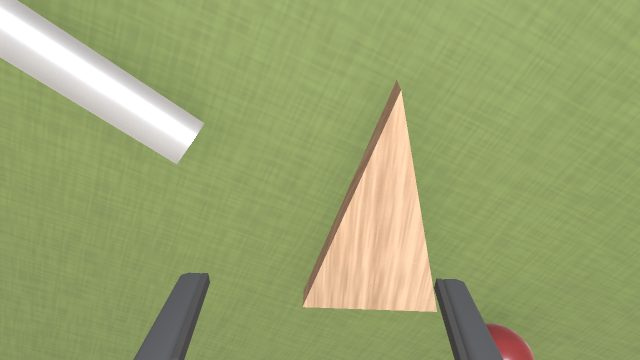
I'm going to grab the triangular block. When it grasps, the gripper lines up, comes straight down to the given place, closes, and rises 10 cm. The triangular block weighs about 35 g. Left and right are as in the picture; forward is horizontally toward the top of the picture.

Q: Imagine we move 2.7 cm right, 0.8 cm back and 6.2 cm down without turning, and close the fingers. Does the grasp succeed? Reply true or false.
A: true

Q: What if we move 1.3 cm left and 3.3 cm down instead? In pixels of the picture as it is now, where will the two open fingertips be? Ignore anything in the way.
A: (198, 215) and (384, 219)

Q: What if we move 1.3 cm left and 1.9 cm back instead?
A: (182, 312) and (390, 318)

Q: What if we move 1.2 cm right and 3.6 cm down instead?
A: (261, 211) and (444, 215)

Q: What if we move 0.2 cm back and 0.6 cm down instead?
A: (214, 269) and (429, 274)

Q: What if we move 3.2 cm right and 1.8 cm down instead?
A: (309, 241) and (512, 246)
